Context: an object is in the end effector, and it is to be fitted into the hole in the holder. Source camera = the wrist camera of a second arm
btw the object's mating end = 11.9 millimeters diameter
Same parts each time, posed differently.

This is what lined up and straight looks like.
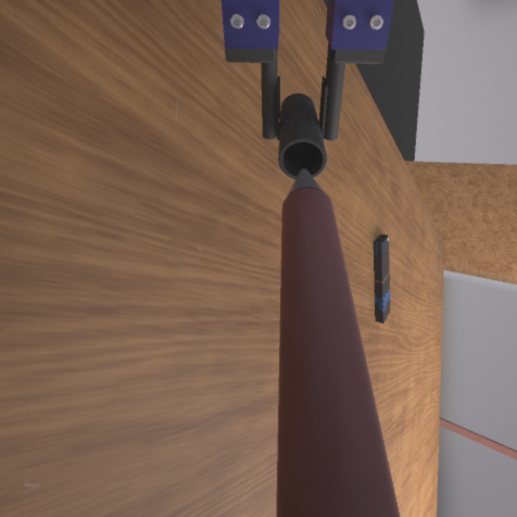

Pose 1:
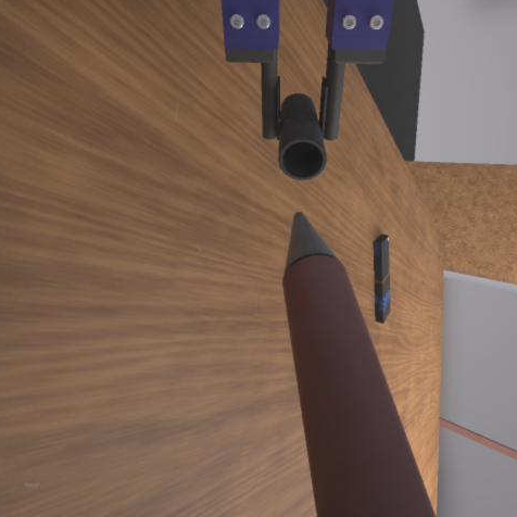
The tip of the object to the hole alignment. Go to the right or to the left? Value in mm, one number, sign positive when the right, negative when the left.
2.3

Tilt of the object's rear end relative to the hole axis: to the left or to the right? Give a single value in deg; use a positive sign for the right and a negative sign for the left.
8
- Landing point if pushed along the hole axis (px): (295, 160)

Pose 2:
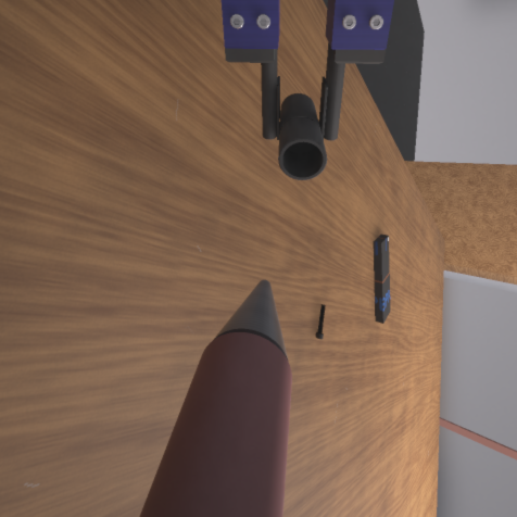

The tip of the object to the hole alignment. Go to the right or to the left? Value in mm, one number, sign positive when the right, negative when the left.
9.4

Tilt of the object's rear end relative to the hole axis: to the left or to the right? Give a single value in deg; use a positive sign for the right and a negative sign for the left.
-5
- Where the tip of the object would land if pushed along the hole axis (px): (273, 162)

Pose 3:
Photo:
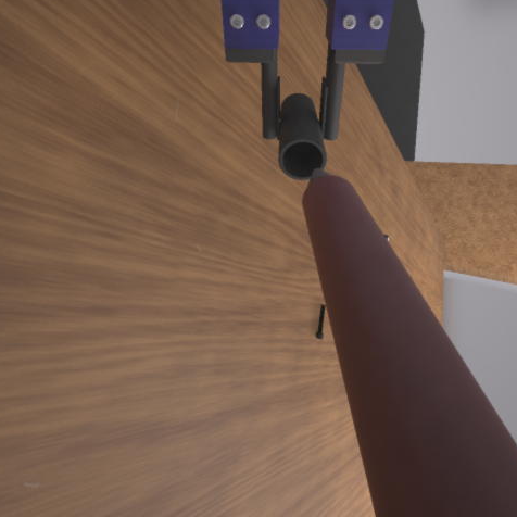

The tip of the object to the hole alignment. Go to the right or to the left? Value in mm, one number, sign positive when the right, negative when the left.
-3.9

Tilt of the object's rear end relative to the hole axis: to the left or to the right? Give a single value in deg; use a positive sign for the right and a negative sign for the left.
5
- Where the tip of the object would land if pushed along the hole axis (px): (314, 152)

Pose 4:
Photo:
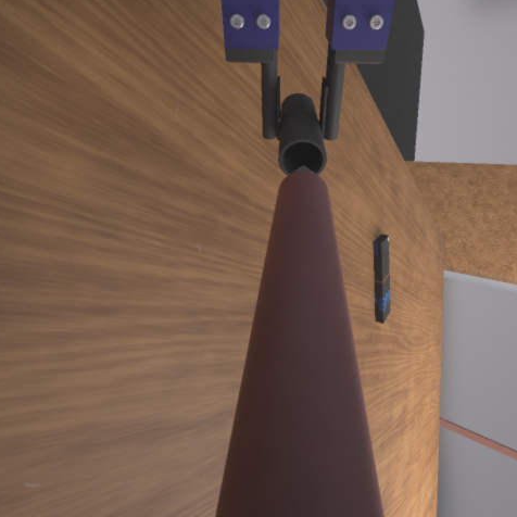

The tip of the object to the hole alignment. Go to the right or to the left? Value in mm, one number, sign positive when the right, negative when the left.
0.0

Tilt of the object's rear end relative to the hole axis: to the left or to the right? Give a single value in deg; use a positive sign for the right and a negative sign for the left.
-2
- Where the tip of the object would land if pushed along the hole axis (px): (302, 160)

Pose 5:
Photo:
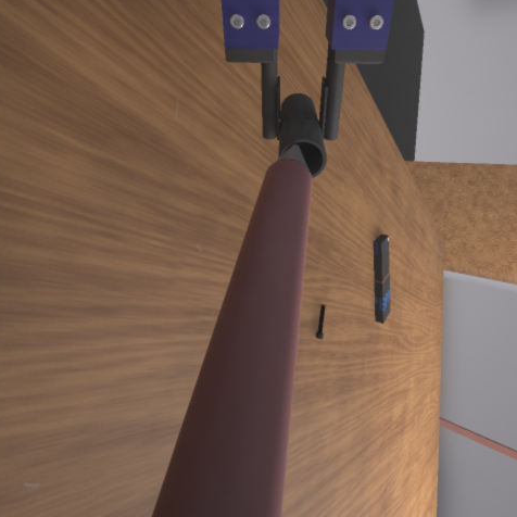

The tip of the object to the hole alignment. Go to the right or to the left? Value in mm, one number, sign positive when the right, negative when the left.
2.0

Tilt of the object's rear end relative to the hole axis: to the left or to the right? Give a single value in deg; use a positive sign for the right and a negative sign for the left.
-8
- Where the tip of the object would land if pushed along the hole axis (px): (295, 147)

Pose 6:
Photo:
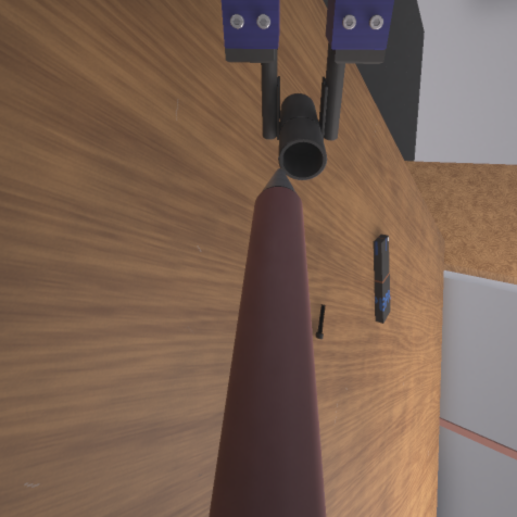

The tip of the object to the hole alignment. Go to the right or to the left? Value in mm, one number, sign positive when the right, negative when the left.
7.4

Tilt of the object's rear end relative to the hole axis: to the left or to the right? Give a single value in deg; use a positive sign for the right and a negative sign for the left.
0
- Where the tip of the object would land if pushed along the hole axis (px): (279, 166)

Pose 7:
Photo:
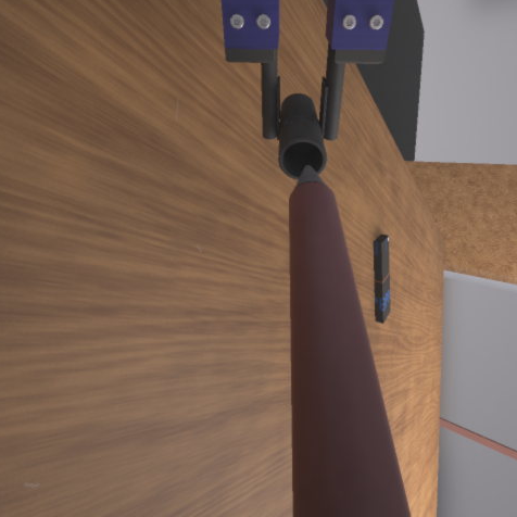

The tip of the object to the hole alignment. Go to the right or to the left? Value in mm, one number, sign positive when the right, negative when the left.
-1.4

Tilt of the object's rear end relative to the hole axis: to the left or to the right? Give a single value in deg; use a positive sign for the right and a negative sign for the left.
0
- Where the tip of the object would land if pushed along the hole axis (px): (308, 167)
